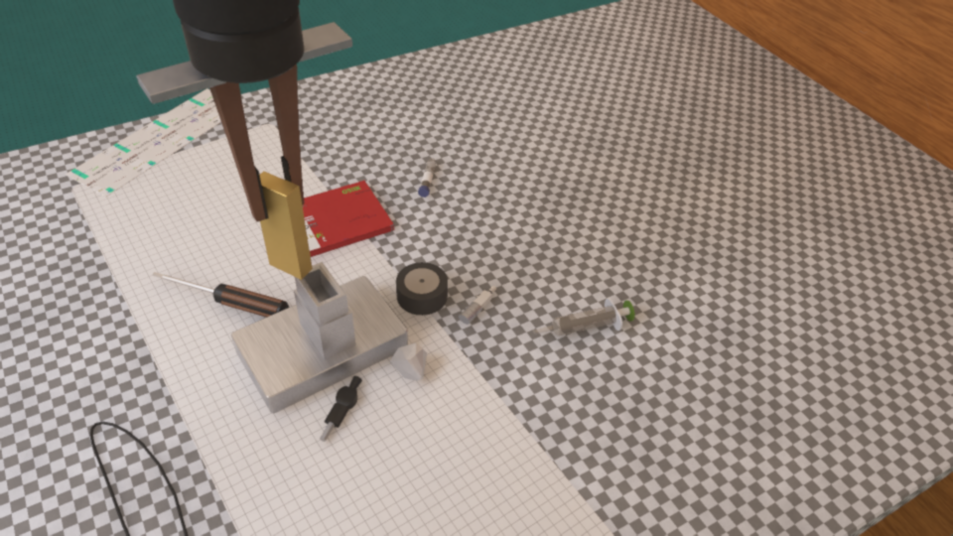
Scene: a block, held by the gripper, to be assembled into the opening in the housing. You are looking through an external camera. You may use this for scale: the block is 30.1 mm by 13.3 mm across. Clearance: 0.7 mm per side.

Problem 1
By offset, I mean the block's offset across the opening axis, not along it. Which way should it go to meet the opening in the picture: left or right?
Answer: Right

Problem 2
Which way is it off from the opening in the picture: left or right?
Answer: Left

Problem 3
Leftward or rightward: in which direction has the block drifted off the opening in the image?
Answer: Leftward

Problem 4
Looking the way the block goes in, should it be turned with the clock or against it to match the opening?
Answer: With it

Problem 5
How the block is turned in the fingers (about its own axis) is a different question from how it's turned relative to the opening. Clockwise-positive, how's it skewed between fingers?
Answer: -27°

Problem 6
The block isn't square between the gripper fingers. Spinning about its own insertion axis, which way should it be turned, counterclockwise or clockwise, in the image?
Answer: clockwise

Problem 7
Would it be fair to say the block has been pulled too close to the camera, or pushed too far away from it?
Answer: pushed

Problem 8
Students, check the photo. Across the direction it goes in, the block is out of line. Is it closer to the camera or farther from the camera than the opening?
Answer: Farther
